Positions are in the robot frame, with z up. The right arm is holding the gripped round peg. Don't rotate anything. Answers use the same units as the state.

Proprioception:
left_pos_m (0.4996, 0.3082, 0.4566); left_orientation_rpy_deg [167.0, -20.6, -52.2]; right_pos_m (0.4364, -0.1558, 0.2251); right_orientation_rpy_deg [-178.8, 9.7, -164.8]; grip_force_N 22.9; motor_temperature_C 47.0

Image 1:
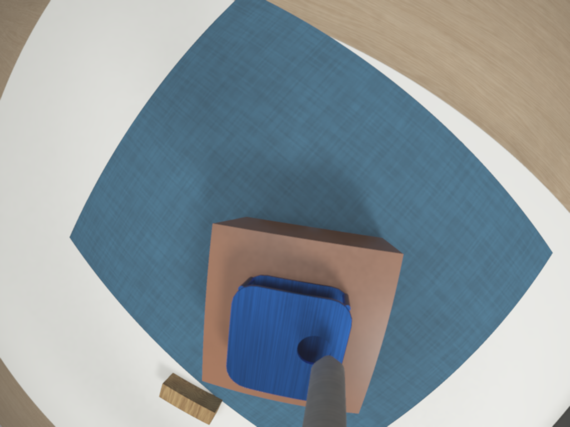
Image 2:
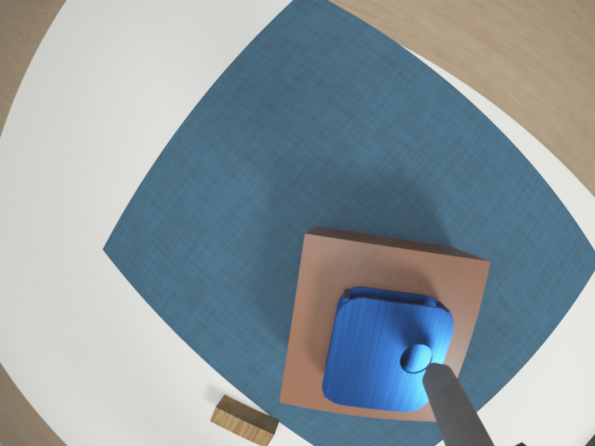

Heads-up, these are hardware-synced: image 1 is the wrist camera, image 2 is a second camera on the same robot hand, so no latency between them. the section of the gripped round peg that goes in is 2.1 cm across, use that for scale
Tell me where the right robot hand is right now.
(0.4364, -0.1558, 0.2251)

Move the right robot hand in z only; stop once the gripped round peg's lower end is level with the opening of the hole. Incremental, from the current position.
(0.0000, 0.0000, -0.0097)
